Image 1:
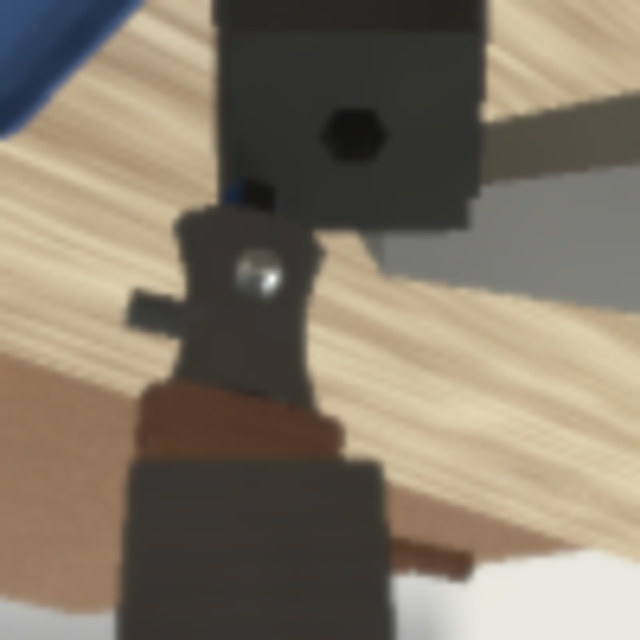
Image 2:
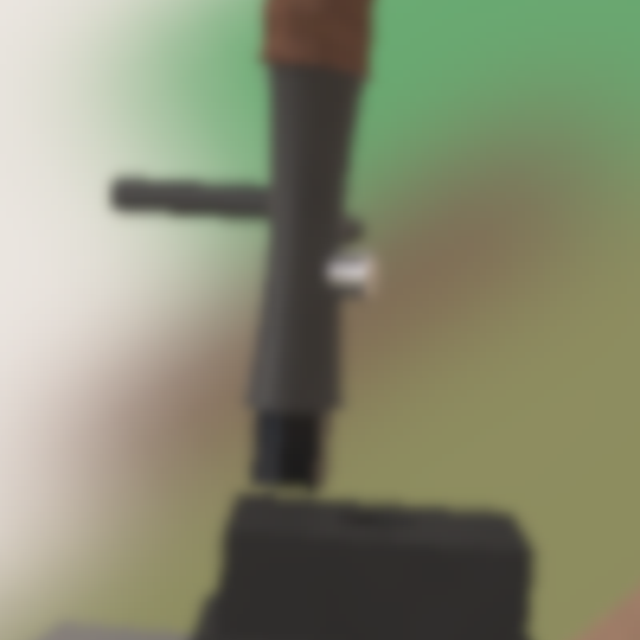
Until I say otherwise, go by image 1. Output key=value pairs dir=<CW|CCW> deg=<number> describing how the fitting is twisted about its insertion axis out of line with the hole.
dir=CW deg=15.7
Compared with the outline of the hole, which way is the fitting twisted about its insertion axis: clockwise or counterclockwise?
It's twisted clockwise.
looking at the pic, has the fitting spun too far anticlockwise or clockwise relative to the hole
clockwise
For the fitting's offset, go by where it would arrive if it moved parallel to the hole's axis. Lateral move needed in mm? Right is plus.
8 mm
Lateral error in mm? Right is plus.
-8 mm
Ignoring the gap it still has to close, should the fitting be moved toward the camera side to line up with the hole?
Yes
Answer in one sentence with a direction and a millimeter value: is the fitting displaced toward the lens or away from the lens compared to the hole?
It is displaced 5 mm away from the lens.
